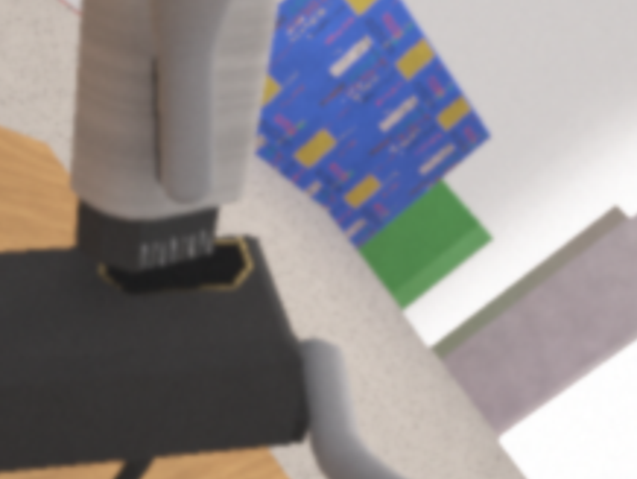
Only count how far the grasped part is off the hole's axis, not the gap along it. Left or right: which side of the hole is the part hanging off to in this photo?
left
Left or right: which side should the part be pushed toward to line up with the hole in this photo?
right
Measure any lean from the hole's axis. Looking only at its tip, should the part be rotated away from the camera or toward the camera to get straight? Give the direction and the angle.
Away from the camera, 10°
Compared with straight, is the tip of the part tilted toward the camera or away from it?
The tip is tilted 10° toward the camera.
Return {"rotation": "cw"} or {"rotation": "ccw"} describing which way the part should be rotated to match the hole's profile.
{"rotation": "cw"}
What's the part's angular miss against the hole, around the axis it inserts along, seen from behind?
31 degrees counterclockwise
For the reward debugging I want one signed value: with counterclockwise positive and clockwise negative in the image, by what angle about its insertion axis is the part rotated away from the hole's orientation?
31°
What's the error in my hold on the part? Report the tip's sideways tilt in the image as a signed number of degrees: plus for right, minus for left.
-6°
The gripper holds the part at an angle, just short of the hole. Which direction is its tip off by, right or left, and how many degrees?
Left, 6 degrees
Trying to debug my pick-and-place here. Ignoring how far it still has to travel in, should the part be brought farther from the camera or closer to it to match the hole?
Closer
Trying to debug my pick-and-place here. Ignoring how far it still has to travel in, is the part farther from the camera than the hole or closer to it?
Farther
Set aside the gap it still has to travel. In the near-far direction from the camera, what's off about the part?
It's too far from the camera.
